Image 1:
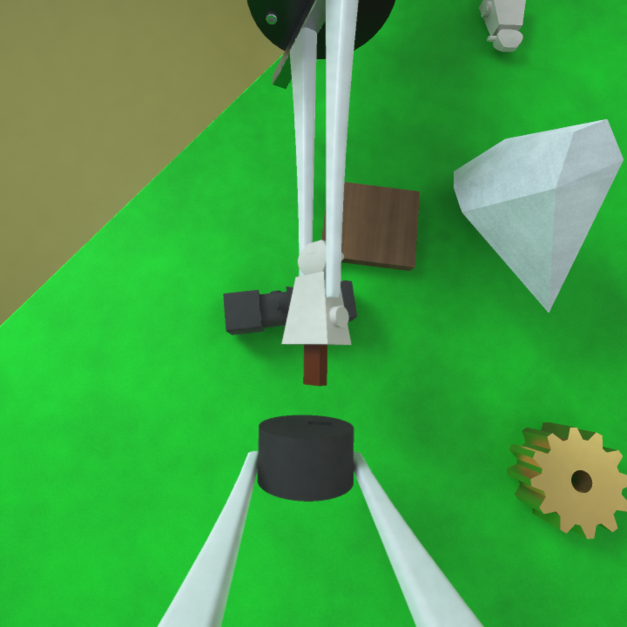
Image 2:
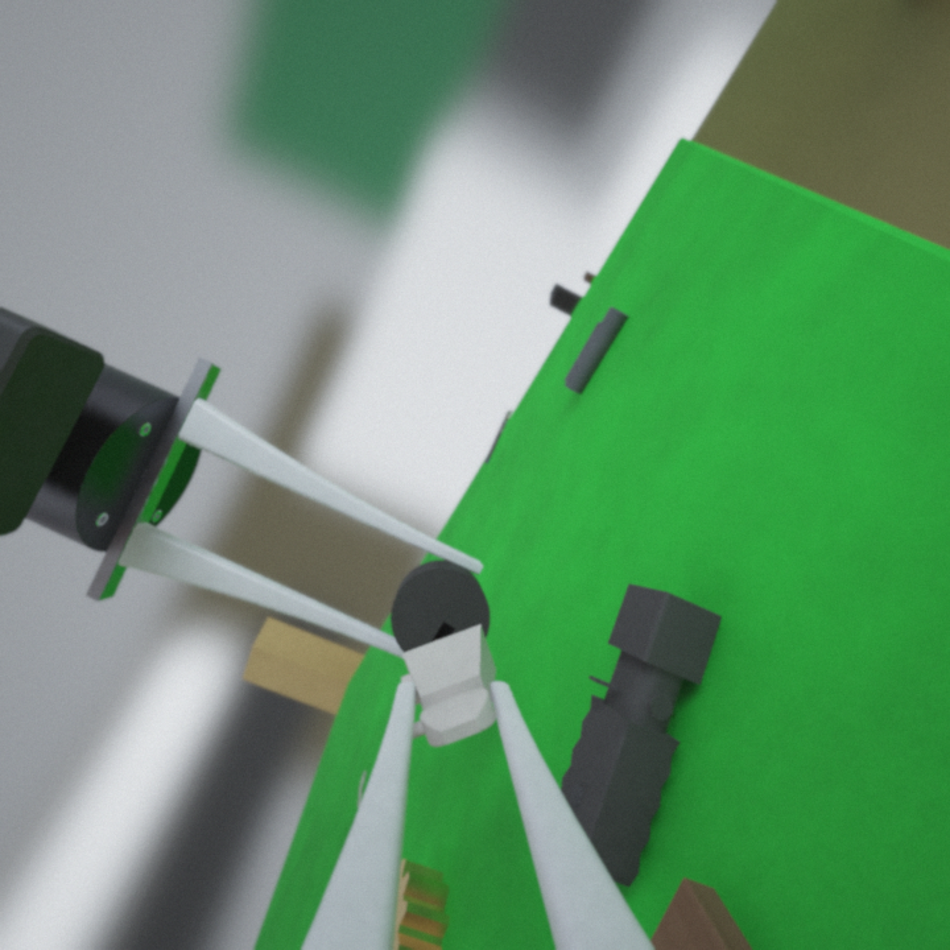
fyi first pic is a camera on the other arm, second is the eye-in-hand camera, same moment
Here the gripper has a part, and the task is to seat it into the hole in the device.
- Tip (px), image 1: (314, 385)
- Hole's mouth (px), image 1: (320, 423)
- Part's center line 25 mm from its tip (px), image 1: (316, 318)
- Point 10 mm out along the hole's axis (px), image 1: (320, 395)
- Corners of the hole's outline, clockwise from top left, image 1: (308, 421), (332, 422), (331, 425), (307, 424)
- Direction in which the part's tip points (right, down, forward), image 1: [-0.02, 0.99, -0.12]
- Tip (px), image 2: (446, 643)
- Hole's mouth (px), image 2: (442, 636)
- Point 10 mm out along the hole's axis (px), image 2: (443, 645)
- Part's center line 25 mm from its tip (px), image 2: (451, 674)
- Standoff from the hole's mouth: 14 mm
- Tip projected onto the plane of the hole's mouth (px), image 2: (446, 631)
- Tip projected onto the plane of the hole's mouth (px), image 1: (314, 423)
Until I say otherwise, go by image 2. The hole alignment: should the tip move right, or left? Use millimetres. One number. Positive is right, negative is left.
-1
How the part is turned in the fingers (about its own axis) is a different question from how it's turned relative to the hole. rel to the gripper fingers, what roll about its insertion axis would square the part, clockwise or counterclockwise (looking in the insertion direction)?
clockwise
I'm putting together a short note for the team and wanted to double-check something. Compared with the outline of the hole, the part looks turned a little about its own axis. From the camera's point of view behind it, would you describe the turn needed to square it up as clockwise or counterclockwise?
Counterclockwise
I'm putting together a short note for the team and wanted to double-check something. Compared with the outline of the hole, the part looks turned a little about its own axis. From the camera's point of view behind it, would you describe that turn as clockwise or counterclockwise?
Clockwise
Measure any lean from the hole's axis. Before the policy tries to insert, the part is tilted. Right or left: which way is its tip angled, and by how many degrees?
Left, 2 degrees
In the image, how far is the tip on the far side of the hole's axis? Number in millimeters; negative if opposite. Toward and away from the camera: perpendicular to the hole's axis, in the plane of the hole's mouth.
-2
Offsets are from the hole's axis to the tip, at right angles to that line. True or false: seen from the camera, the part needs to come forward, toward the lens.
False
